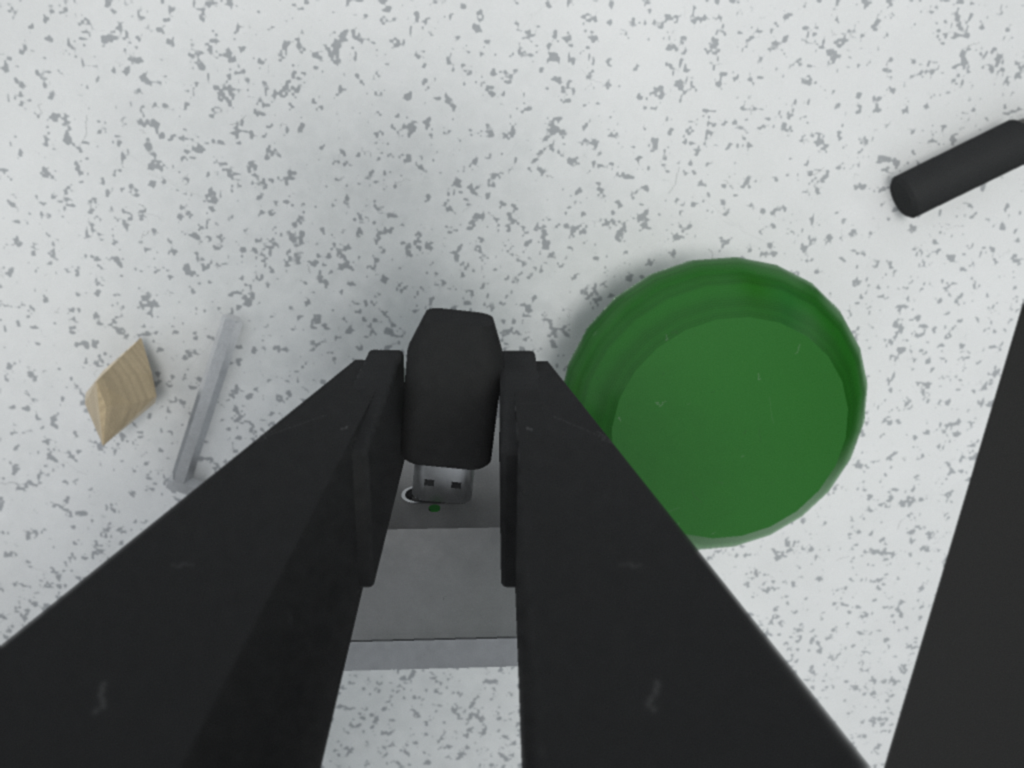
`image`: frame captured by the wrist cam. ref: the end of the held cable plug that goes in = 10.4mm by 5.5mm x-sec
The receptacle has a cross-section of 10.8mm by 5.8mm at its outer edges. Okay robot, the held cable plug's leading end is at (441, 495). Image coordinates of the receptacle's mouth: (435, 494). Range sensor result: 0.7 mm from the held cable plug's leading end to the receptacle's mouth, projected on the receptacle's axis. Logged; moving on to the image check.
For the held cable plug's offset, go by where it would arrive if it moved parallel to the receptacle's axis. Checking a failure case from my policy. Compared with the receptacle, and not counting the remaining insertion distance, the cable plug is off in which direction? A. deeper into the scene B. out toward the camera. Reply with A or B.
B

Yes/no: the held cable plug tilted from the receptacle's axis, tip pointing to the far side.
Yes

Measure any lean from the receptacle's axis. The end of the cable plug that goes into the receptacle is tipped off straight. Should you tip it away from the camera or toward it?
toward

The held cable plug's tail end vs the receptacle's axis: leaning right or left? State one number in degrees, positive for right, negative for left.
+6

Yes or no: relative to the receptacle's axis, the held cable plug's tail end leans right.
Yes
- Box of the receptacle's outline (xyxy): [405, 486, 465, 501]
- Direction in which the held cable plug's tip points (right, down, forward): [-0.12, 0.91, 0.39]
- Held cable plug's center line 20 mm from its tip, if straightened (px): (439, 387)
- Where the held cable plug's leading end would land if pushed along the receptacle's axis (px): (441, 498)
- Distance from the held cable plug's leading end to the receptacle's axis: 2.2 mm
